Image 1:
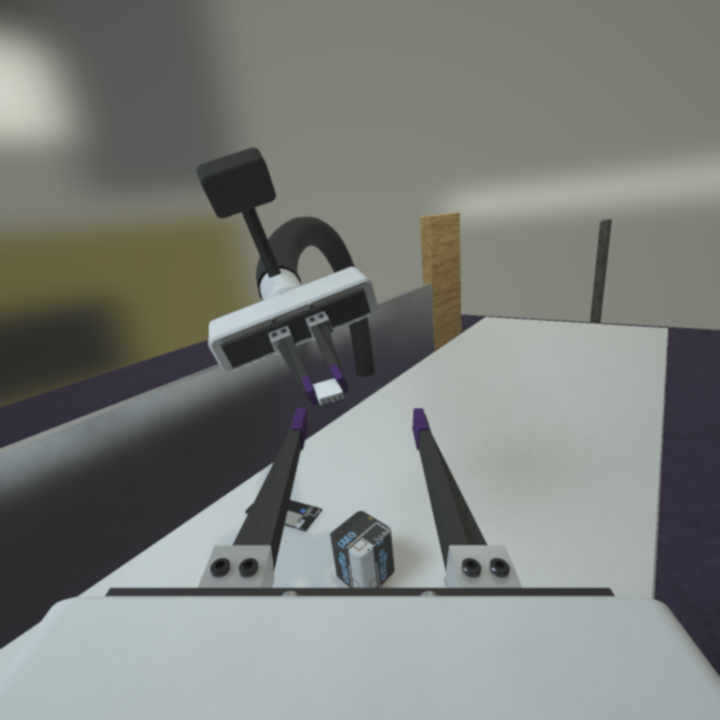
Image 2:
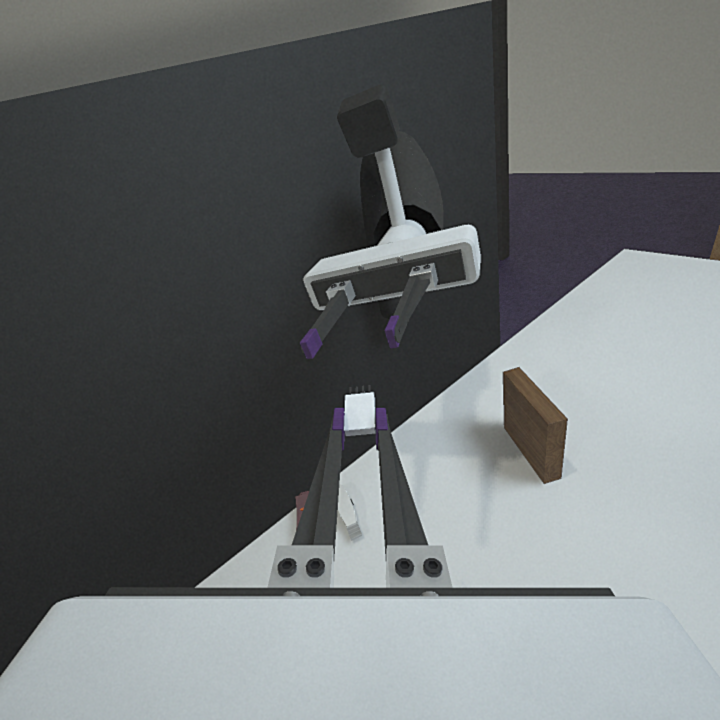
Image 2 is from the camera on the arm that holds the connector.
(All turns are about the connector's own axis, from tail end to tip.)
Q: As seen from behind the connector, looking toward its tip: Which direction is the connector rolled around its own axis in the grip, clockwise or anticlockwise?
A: Anticlockwise

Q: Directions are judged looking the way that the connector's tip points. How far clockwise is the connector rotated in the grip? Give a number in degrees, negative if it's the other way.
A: -8
